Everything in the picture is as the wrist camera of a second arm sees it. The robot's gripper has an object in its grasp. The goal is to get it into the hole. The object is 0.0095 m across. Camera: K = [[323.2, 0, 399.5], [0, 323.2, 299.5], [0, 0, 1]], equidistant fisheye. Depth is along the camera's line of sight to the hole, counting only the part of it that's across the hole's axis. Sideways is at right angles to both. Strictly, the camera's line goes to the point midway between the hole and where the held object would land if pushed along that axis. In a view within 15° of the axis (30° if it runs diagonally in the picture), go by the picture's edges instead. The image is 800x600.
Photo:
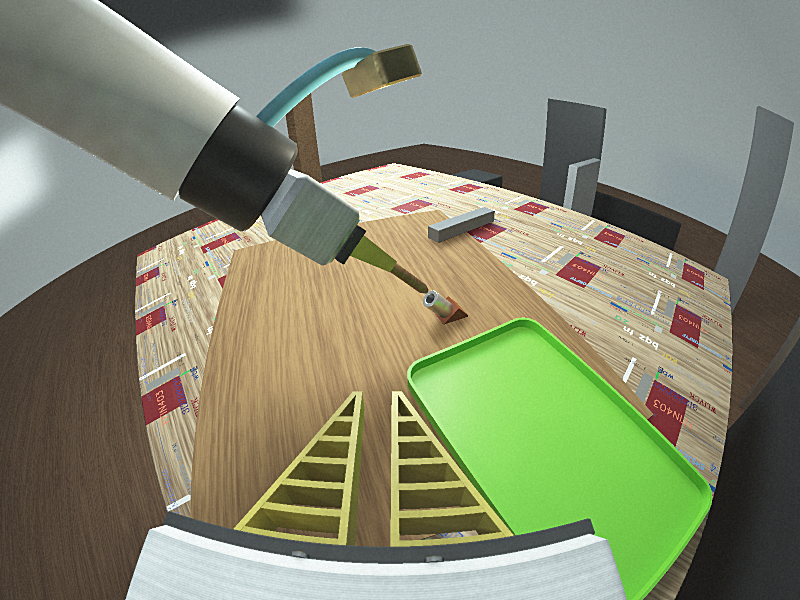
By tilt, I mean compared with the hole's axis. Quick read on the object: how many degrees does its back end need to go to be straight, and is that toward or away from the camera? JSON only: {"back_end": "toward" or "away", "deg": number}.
{"back_end": "toward", "deg": 8}
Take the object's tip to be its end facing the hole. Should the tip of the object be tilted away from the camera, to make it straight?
Yes
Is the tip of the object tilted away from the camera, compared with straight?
No
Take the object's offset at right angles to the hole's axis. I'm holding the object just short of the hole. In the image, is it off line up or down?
up
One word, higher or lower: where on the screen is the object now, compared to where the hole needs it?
higher
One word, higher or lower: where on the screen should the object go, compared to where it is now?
lower
